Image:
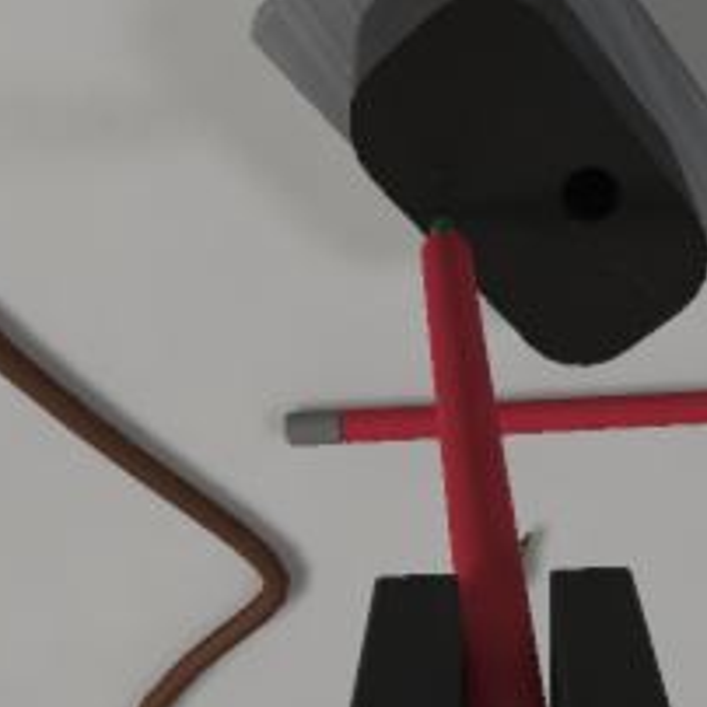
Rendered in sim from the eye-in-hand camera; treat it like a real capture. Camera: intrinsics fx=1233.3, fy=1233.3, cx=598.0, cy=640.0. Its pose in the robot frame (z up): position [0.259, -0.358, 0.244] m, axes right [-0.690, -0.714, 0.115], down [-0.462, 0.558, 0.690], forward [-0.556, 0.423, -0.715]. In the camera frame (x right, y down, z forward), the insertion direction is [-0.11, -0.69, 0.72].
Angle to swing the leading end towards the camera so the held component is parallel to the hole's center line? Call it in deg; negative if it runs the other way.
1

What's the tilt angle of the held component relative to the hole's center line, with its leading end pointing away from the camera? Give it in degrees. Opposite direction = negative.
1

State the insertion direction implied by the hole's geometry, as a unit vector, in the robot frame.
[0.00, 0.00, -1.00]

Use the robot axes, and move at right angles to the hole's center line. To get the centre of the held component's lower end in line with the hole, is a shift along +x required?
No

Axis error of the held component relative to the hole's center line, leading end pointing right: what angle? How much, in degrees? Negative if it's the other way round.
-2

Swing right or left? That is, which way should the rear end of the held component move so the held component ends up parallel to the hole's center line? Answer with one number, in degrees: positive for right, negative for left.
-2

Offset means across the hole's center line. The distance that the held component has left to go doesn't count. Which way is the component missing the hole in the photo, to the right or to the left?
It's missing it to the left.

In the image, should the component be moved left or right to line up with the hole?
Right

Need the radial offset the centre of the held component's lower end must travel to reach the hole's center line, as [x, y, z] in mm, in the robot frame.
[-16.3, -18.6, 0.0]
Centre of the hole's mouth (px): [590, 197]
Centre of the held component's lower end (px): [440, 212]
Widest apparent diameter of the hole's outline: 56 px
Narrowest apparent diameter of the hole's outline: 53 px
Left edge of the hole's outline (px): [563, 201]
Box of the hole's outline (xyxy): [562, 169, 618, 224]
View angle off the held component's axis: 24°
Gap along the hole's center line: 0.2 mm
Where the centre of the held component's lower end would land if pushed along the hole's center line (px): [440, 212]
